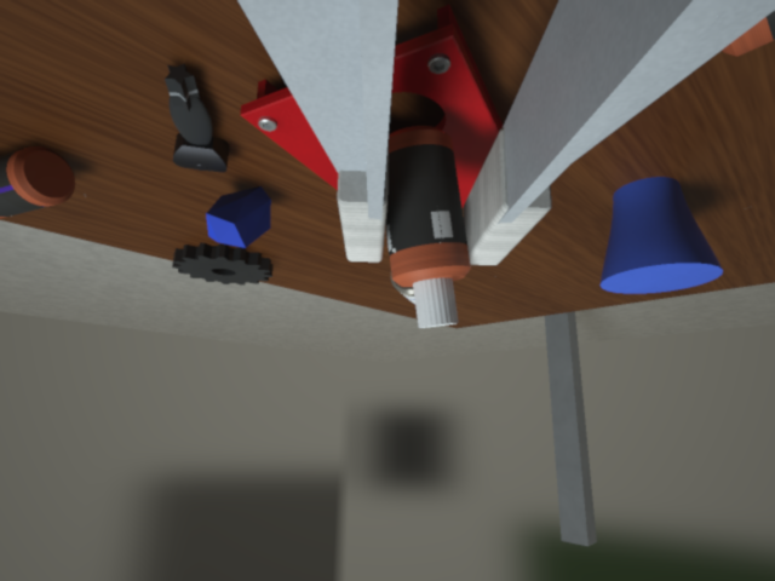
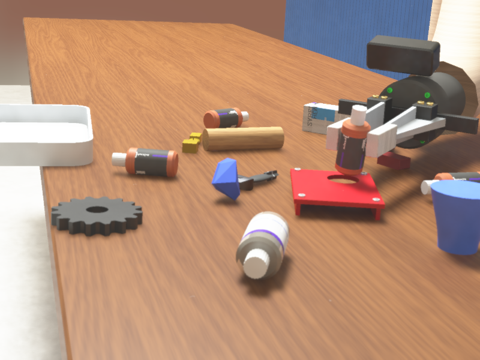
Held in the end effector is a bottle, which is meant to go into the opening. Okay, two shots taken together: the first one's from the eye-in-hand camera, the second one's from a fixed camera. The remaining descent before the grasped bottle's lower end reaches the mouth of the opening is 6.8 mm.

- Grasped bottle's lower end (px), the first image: (412, 141)
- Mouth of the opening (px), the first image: (401, 122)
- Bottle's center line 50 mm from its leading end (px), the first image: (437, 317)
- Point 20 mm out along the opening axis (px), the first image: (401, 185)
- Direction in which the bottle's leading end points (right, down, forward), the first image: [-0.12, -0.98, 0.12]
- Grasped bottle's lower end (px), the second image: (348, 170)
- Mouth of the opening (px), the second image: (343, 178)
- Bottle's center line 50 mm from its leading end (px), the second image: (359, 110)
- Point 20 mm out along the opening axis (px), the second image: (345, 153)
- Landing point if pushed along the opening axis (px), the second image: (347, 179)
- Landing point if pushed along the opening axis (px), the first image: (412, 119)
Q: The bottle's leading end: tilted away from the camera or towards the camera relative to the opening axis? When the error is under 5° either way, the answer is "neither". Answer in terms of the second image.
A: Away
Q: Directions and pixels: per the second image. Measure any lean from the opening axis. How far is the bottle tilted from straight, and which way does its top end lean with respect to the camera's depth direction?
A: 11 degrees, top end toward the camera
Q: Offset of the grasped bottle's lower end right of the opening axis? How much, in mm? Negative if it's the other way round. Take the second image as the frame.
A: 3.3
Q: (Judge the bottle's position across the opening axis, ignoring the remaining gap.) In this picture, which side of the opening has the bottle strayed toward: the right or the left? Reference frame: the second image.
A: It has strayed toward the right.
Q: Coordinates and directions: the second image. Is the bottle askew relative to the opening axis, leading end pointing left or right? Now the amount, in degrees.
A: Left, 5°
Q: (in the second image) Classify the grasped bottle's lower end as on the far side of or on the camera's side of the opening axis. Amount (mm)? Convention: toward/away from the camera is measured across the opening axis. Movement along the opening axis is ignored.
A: Camera's side, 0.1 mm
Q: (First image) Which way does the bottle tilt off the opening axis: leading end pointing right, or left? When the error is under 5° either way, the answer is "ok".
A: Left
